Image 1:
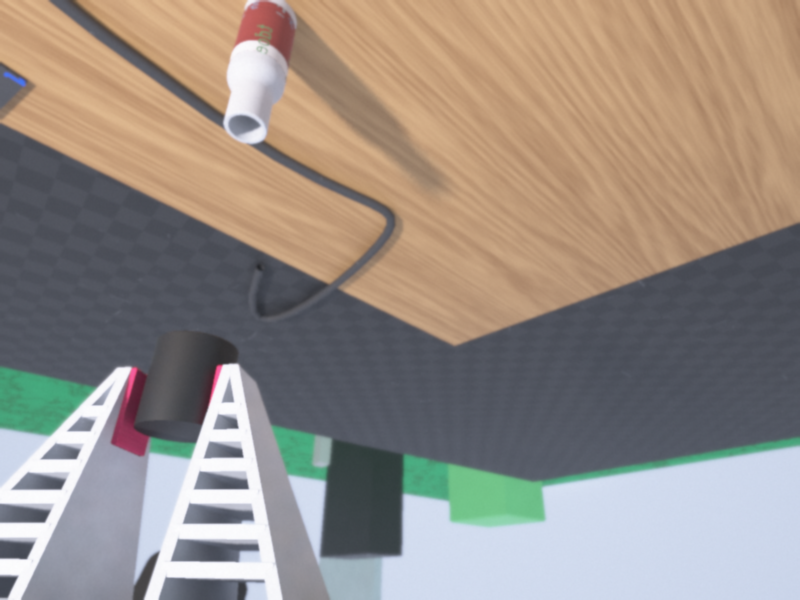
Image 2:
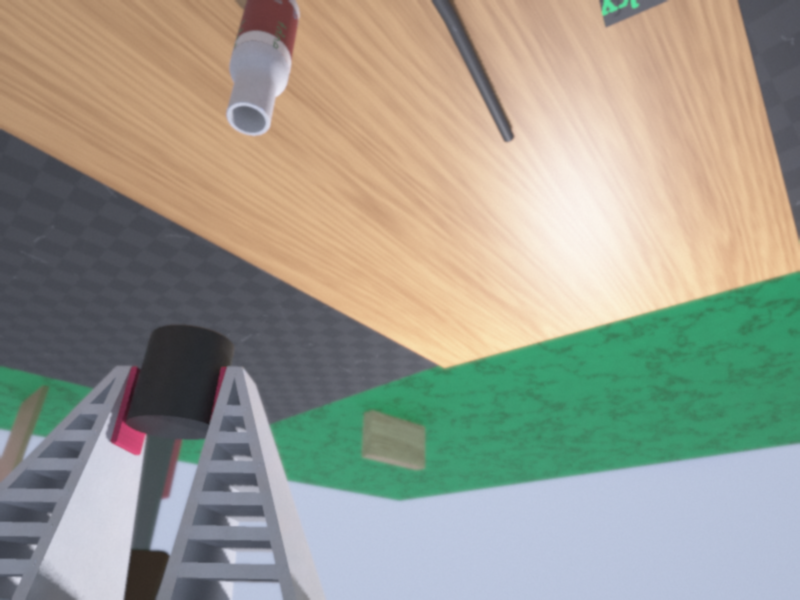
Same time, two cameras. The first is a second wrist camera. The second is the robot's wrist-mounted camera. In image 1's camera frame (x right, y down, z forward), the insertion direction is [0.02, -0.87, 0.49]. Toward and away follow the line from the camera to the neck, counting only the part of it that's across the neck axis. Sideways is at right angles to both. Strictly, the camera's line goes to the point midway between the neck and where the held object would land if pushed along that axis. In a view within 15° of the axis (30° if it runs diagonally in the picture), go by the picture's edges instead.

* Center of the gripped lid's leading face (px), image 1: [198, 347]
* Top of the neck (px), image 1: [245, 128]
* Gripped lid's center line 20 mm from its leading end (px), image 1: [179, 432]
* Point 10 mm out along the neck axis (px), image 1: [240, 152]
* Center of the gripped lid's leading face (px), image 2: [193, 341]
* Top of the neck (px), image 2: [248, 119]
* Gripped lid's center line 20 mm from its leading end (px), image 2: [173, 428]
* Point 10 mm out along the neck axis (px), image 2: [242, 144]
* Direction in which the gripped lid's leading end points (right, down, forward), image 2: [0.02, -0.87, 0.49]
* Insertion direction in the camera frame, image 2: [0.02, -0.87, 0.49]
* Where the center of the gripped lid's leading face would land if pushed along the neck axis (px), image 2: [245, 119]
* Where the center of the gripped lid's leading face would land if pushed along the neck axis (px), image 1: [248, 127]
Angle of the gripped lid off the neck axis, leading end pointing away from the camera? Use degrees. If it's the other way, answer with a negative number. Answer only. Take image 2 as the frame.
0
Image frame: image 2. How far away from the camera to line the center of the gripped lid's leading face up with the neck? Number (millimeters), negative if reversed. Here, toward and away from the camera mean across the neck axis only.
-0.4
